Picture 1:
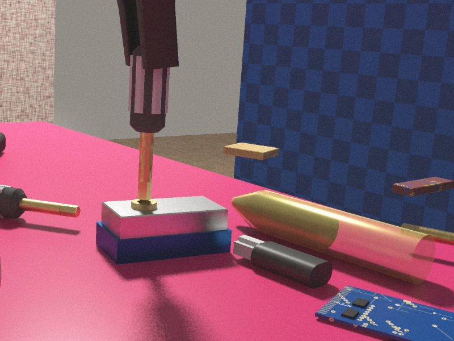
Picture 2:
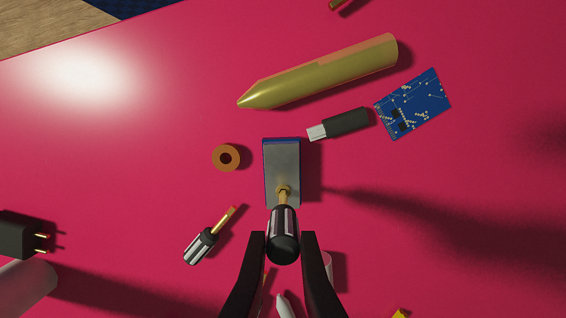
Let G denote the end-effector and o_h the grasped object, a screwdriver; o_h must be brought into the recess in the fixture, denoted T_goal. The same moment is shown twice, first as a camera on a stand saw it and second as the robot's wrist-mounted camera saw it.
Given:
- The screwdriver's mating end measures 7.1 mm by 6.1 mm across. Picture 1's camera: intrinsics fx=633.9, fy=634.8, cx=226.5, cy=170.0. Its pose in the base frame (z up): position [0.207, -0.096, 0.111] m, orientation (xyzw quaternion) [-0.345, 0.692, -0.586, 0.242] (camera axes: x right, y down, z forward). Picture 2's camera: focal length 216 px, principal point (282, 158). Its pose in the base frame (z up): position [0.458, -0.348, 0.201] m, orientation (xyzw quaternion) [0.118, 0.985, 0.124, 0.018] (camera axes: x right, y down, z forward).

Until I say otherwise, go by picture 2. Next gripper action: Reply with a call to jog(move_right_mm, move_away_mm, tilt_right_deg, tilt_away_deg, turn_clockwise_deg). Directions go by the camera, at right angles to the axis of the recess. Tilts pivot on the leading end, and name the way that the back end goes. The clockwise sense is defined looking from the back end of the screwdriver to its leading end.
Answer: jog(-0.1, -0.1, 0, 0, -2)
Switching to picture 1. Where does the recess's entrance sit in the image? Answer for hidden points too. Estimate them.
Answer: (144, 201)
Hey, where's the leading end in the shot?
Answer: (144, 199)
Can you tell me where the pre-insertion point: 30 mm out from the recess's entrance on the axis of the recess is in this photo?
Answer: (146, 144)
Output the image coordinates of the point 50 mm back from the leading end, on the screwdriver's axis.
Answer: (148, 103)
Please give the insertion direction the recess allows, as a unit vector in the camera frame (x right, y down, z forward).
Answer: [-0.07, 0.98, 0.20]
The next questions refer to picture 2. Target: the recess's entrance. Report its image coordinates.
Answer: (283, 192)
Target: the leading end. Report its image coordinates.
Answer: (283, 193)
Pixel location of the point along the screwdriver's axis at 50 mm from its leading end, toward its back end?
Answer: (283, 224)
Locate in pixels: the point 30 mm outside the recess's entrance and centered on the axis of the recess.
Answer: (283, 208)
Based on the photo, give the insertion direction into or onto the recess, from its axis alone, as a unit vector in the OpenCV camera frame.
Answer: [0.01, -0.25, 0.97]
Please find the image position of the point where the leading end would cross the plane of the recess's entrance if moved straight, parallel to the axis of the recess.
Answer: (283, 192)
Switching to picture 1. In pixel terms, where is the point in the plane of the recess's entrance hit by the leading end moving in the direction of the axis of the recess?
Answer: (144, 201)
